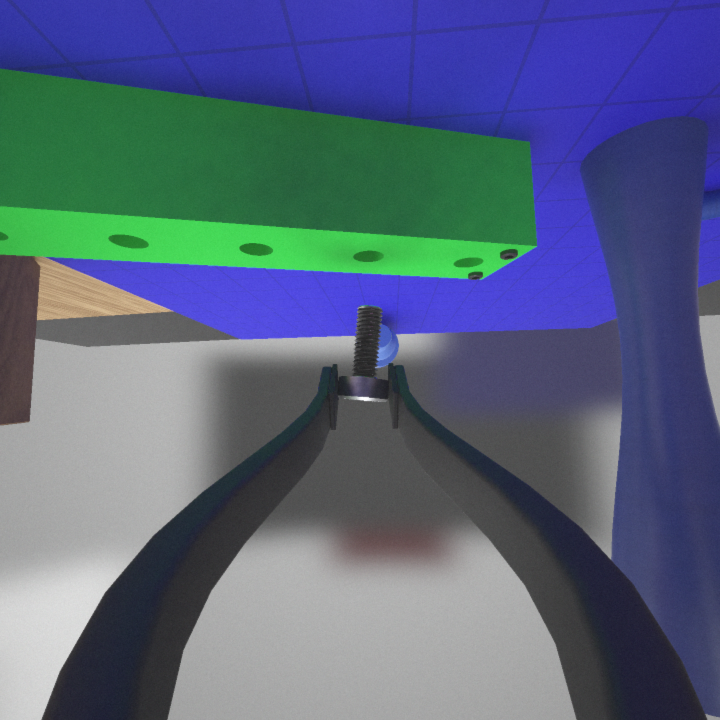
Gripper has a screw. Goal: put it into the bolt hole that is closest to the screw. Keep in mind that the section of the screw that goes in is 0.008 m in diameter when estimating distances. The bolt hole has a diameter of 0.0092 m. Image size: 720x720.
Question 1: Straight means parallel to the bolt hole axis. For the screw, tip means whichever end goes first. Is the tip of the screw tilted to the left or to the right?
The tip is tilted to the right.

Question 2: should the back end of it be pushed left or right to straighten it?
right

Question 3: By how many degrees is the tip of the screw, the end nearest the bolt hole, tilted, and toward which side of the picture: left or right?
6.1° to the right

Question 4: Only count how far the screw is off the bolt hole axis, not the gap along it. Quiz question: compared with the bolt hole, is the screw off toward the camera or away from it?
Away from it
